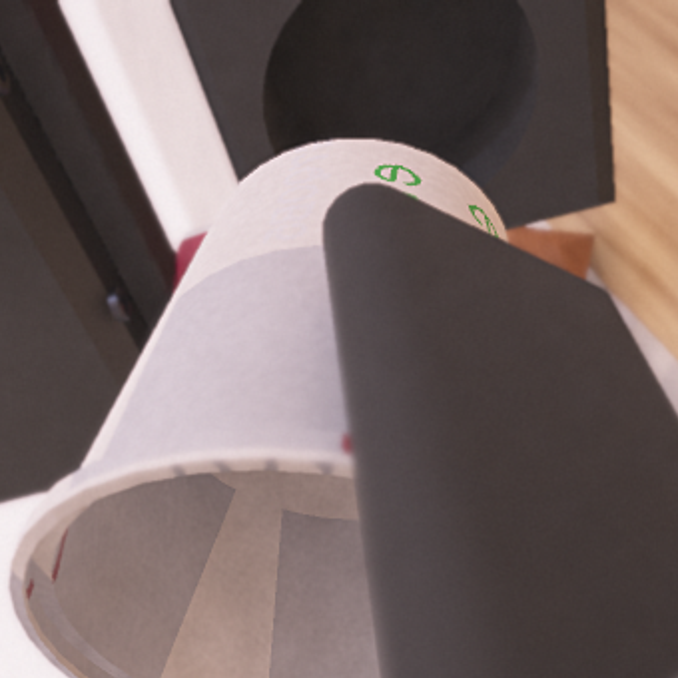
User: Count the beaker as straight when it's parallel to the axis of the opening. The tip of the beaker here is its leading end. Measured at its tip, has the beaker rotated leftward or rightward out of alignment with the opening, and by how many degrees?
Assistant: Rightward, 6°
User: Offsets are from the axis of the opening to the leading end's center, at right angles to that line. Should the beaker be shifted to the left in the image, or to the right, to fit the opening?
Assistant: It should be shifted to the right.
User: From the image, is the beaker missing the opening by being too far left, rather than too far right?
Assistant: Yes
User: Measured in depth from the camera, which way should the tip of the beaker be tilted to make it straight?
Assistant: Away from the camera
